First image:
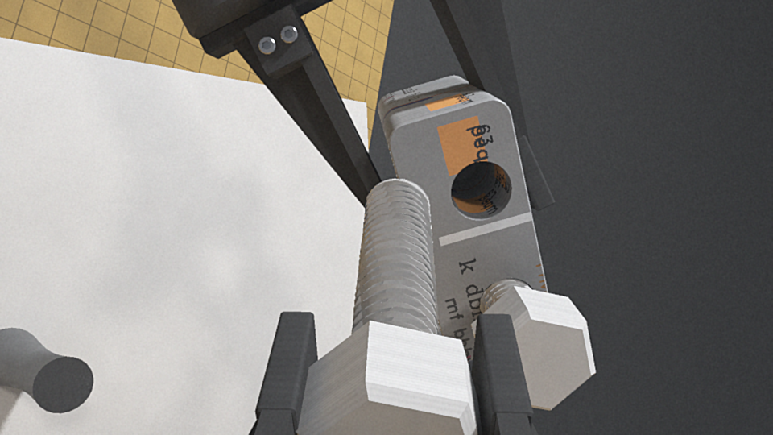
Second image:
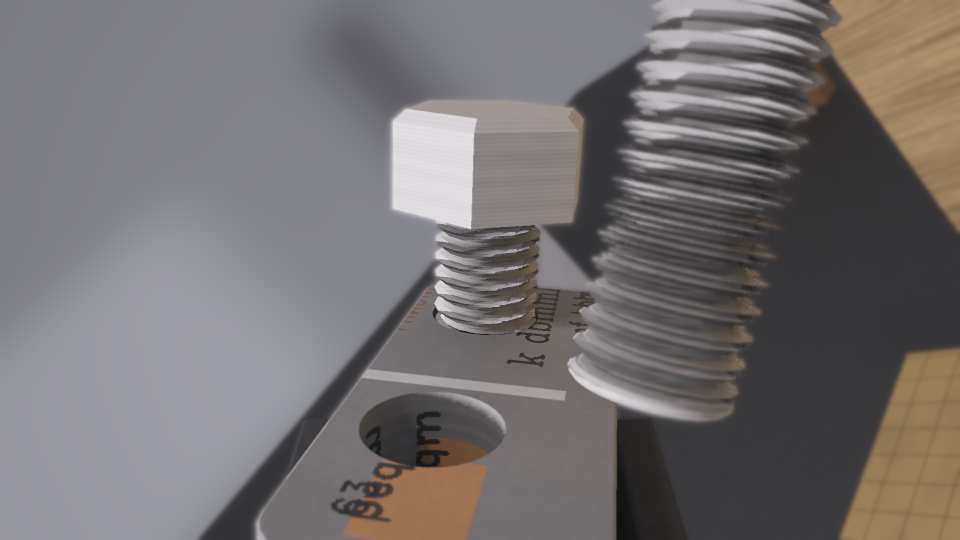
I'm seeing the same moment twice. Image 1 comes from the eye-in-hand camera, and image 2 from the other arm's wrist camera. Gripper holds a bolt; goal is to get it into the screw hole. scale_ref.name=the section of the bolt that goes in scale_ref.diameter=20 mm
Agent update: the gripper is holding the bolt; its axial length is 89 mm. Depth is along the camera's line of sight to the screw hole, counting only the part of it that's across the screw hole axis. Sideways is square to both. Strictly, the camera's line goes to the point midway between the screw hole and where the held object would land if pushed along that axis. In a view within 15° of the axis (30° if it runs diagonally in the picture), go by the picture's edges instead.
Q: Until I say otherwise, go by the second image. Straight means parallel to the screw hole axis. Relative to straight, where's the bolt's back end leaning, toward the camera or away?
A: It's leaning away from the camera.
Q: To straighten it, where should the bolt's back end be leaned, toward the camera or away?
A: It should be leaned toward the camera.
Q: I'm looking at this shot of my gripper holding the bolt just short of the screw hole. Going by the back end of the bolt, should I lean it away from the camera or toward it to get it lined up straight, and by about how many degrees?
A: Toward the camera, 11°
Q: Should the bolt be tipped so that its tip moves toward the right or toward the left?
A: Its tip should move toward the right.
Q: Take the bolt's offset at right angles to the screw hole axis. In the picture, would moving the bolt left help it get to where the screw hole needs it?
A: Yes
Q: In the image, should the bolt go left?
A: Yes
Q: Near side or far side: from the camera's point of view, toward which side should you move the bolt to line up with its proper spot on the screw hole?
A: Far side
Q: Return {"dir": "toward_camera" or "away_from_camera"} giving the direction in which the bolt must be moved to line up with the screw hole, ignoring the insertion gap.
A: {"dir": "away_from_camera"}
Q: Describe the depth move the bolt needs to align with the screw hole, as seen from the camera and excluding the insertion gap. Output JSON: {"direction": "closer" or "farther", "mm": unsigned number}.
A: {"direction": "farther", "mm": 9.5}
